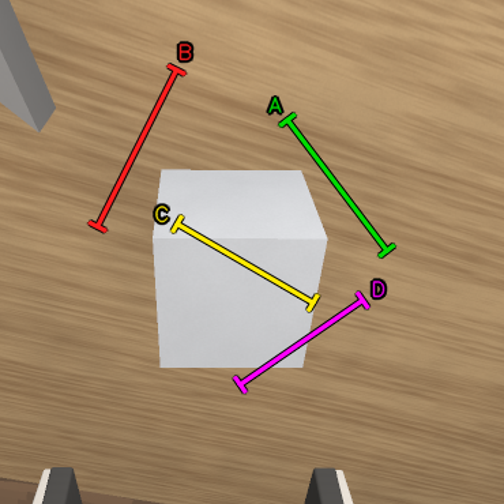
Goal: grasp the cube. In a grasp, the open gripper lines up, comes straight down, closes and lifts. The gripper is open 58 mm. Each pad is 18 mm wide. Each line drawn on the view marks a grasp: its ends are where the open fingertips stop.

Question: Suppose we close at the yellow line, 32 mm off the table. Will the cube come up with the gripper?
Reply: No
